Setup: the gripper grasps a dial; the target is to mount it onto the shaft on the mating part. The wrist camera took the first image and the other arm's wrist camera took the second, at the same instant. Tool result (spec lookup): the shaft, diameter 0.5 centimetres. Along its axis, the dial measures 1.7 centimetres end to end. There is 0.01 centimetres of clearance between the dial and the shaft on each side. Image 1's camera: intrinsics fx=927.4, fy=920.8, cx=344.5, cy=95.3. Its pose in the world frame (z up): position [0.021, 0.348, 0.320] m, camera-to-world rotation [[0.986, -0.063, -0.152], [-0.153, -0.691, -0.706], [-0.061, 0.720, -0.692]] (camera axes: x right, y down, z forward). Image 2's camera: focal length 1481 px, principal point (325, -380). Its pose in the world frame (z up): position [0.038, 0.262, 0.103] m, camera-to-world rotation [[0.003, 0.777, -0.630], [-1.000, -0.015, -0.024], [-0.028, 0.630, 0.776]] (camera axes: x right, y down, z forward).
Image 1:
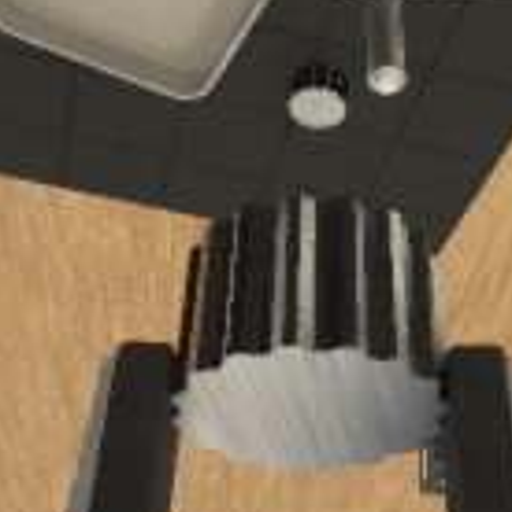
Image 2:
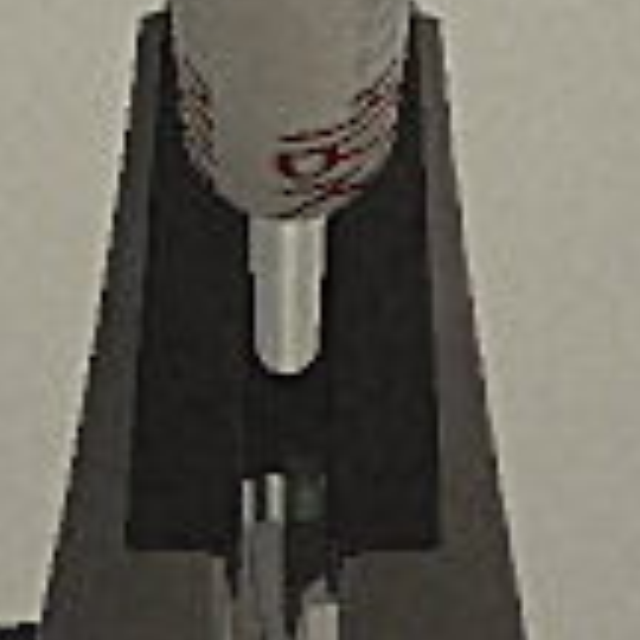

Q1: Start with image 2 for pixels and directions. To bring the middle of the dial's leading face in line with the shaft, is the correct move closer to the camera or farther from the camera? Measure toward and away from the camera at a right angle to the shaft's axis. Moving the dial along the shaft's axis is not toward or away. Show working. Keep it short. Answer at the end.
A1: Image 2: leading end at (297, 329), shaft at (286, 344)
Image 1: leading end at (313, 270), shaft at (387, 86)
Let g be the gap along the axis, d the offset away from image 2's camera, and s the offset to the right in image 2
s ≈ 0.9 mm
In image 2 it looks -1.3 mm out along the axis: 0.29 g - 0.96 d + 0.01 s = -1.3
In image 1 it looks 20.6 mm out along the axis: 0.71 g + 0.07 d + 0.7 s = 20.6
Solving: g = 27.2 mm, d = 9.6 mm
Answer: closer
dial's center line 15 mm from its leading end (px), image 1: (311, 394)
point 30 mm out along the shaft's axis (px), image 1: (398, 279)
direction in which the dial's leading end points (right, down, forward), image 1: [-0.01, -0.72, 0.70]
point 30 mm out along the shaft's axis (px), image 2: (285, 445)
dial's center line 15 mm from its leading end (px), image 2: (295, 376)
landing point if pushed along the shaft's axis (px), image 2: (299, 224)
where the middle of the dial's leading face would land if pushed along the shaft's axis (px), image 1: (316, 99)
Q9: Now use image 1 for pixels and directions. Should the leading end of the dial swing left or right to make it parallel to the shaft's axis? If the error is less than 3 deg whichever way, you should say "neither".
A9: neither
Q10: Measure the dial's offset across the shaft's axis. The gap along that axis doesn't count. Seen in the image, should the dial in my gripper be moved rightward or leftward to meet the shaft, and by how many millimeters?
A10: Rightward, 9.5 mm
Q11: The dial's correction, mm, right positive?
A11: 9.5 mm
